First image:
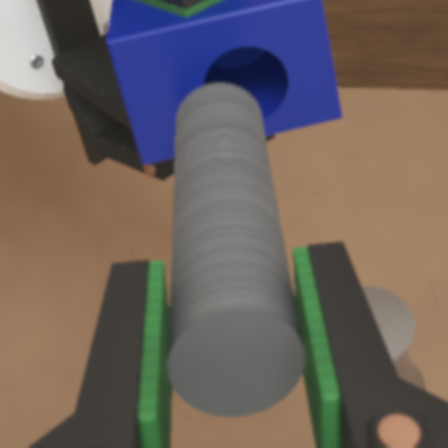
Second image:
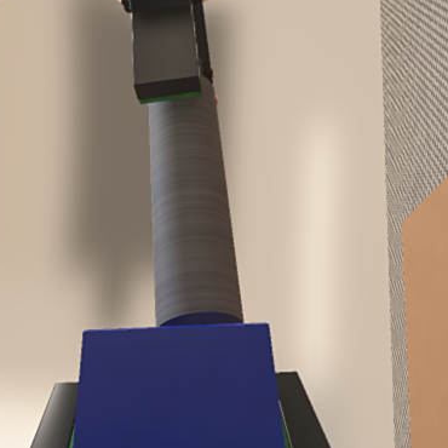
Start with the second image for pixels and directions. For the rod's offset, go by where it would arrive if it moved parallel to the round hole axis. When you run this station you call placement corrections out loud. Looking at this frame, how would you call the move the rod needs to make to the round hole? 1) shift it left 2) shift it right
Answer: 1
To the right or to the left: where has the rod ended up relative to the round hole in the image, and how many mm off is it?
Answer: To the right, 3.7 mm
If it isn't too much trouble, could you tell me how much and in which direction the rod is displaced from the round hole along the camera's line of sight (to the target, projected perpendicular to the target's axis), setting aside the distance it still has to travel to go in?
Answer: 8.1 mm toward the camera
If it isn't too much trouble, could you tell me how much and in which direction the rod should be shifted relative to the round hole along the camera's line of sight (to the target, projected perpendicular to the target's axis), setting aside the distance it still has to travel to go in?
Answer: 8.1 mm away from the camera
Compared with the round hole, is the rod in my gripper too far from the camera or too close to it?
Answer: It's too close to the camera.
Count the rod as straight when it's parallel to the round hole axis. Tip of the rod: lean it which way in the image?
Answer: Left
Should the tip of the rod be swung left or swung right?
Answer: It should be swung left.
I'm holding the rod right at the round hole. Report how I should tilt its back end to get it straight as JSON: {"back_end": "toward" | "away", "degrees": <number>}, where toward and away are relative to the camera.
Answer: {"back_end": "away", "degrees": 2}
